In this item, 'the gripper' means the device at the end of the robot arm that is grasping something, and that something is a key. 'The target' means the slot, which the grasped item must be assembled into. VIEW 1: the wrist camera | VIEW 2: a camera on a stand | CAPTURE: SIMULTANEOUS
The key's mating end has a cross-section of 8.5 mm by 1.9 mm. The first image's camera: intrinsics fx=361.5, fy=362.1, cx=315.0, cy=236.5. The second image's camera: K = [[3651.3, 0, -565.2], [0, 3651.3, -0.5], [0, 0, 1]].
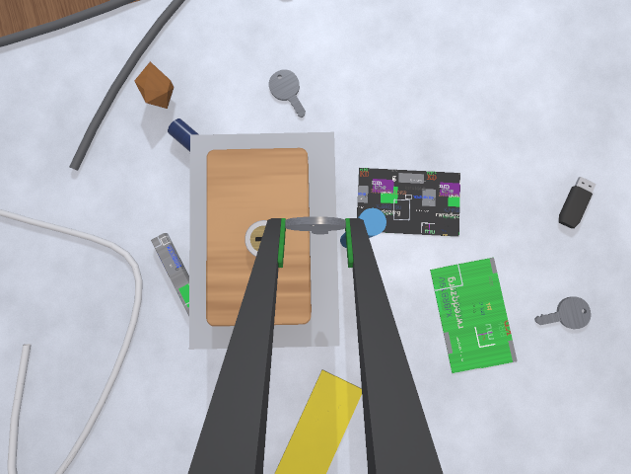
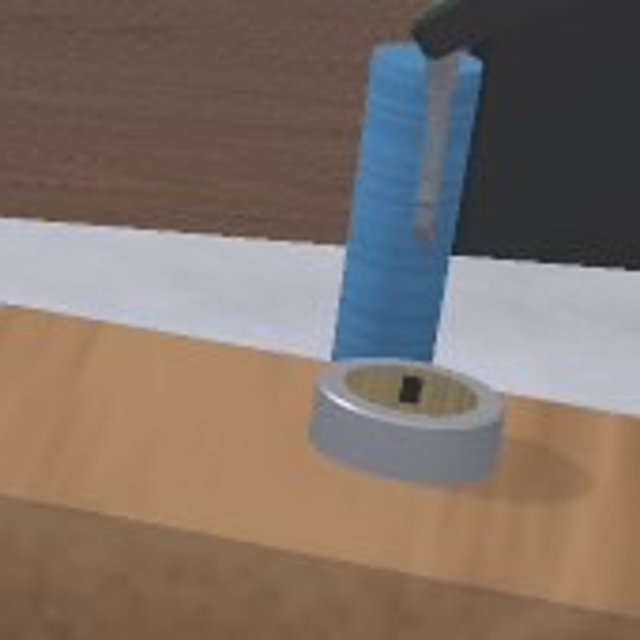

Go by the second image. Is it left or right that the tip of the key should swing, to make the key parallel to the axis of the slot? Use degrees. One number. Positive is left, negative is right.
1
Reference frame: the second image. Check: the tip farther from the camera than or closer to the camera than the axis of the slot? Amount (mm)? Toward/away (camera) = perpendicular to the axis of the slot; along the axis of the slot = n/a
30.2 mm farther
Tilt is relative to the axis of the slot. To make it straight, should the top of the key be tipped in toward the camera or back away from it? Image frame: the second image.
It should be tipped 4 degrees back away from the camera.
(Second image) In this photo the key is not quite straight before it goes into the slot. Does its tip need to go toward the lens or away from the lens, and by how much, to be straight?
Toward the lens, 4°
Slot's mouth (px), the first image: [263, 239]
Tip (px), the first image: [320, 232]
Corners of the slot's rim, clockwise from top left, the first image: [255, 237], [271, 236], [271, 240], [255, 241]
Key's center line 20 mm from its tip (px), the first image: [317, 228]
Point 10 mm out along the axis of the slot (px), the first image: [260, 237]
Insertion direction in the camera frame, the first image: [0.00, 0.08, 1.00]
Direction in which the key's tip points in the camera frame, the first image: [0.07, 0.10, 0.99]
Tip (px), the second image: [422, 240]
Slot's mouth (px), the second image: [411, 390]
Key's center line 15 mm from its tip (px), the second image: [437, 120]
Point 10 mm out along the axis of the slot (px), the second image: [424, 304]
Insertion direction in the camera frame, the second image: [-0.07, 0.96, 0.27]
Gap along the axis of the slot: 7.6 mm
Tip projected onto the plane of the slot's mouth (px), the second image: [412, 301]
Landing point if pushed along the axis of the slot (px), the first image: [319, 233]
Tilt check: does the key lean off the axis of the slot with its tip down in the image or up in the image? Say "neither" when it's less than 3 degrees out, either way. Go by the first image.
neither
